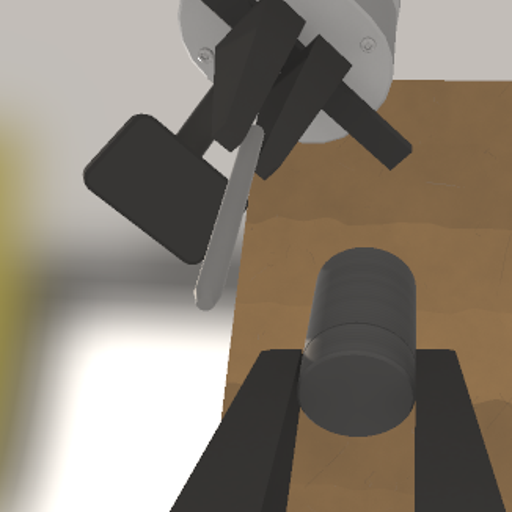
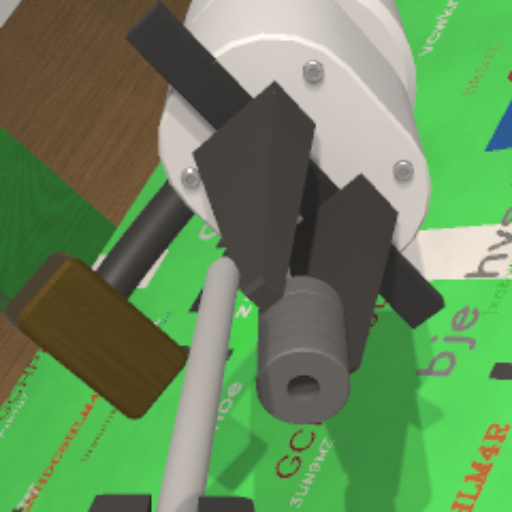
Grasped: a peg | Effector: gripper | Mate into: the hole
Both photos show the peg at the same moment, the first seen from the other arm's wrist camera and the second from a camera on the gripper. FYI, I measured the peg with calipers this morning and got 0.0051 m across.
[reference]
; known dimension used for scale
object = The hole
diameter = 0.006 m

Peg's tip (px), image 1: (204, 304)
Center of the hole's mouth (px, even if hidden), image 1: (366, 286)
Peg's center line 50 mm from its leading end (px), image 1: (244, 168)
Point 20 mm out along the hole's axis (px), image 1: (372, 223)
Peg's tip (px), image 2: (224, 265)
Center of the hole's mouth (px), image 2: (303, 388)
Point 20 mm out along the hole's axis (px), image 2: (305, 460)
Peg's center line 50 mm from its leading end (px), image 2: (186, 472)
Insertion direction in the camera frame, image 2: [0.01, -0.55, 0.83]
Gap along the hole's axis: 8.6 mm
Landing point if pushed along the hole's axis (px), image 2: (227, 239)
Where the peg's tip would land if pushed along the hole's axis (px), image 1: (193, 335)
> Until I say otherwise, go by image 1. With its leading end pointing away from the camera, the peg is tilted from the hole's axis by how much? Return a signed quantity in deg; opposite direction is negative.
1
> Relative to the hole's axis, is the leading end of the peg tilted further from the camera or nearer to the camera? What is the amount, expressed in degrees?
Further, 1 degree
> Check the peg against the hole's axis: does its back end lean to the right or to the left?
Left
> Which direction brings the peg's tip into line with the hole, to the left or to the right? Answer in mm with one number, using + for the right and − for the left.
26.7
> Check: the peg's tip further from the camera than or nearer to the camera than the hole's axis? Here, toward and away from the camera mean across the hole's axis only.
Further
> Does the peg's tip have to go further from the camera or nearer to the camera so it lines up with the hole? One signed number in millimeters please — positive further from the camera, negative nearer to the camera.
-18.5
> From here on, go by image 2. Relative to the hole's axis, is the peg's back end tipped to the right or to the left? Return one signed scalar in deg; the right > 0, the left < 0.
-3
